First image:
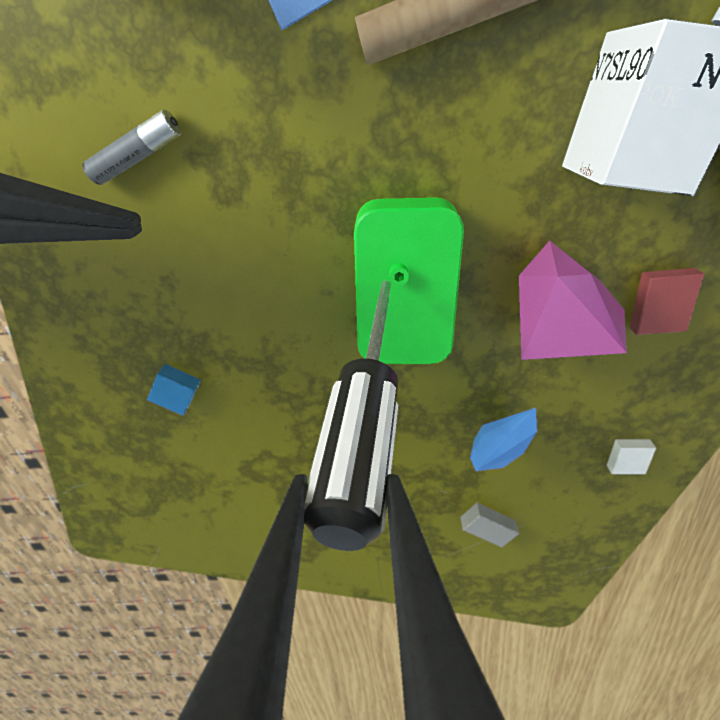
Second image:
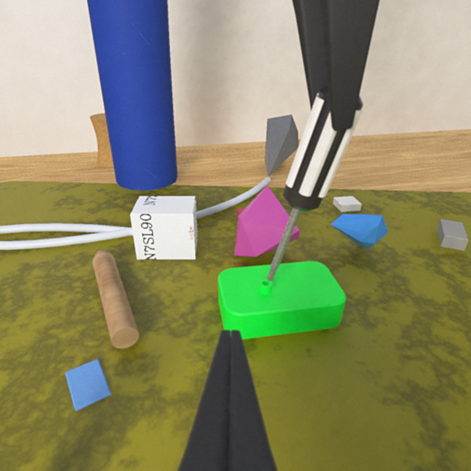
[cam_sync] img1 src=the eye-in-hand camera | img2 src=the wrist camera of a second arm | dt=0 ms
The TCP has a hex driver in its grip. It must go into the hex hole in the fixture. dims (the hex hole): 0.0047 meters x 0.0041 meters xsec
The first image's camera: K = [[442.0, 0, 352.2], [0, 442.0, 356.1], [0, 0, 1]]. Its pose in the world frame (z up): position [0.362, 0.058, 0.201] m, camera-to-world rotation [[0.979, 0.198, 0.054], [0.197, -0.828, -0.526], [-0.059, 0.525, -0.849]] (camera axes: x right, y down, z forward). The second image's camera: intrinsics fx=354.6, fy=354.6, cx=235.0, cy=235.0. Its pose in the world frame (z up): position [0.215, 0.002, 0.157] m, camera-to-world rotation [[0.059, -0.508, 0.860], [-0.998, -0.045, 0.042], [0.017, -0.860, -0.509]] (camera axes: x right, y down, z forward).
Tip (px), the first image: [386, 284]
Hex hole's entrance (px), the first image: [399, 276]
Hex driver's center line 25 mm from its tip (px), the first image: [379, 322]
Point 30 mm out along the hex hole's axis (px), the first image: [401, 307]
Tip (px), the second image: [269, 279]
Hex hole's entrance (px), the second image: [265, 283]
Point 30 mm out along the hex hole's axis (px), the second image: [269, 240]
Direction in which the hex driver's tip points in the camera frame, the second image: [-0.23, 0.80, 0.56]
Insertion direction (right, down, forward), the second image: [-0.02, 0.86, 0.51]
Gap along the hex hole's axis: 7 mm
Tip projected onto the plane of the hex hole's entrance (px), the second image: [268, 288]
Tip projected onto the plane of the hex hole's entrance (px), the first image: [386, 277]
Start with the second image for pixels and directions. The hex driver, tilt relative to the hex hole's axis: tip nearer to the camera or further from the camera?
Further
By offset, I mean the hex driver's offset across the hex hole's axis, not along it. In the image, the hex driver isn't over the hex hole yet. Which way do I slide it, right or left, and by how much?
Left, 2 mm
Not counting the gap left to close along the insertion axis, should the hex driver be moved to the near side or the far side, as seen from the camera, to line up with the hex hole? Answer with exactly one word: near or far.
far
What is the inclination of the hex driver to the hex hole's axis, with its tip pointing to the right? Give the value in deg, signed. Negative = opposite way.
-13
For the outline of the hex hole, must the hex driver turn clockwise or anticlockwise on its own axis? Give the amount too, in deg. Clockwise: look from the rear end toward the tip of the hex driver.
2° anticlockwise
